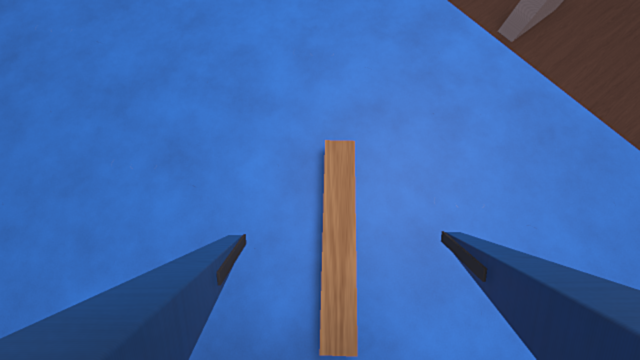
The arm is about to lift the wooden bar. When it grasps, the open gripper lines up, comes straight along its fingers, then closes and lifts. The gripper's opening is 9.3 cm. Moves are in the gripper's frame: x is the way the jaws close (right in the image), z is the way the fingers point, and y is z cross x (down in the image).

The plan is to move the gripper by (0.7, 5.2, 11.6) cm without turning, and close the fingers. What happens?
It's held firmly, and lifts cleanly.

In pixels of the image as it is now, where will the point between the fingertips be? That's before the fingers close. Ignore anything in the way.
(340, 236)

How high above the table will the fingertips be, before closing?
0.7 cm

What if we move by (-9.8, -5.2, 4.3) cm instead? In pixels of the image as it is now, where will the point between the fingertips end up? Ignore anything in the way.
(173, 128)
